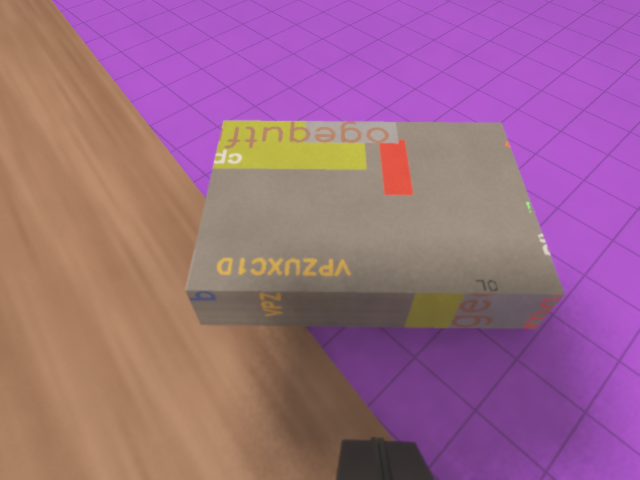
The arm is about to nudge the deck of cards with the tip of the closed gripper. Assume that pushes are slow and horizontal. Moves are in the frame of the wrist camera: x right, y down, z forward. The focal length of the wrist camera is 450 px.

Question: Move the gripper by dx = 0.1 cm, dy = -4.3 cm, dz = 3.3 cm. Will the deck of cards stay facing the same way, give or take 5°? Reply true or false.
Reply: true
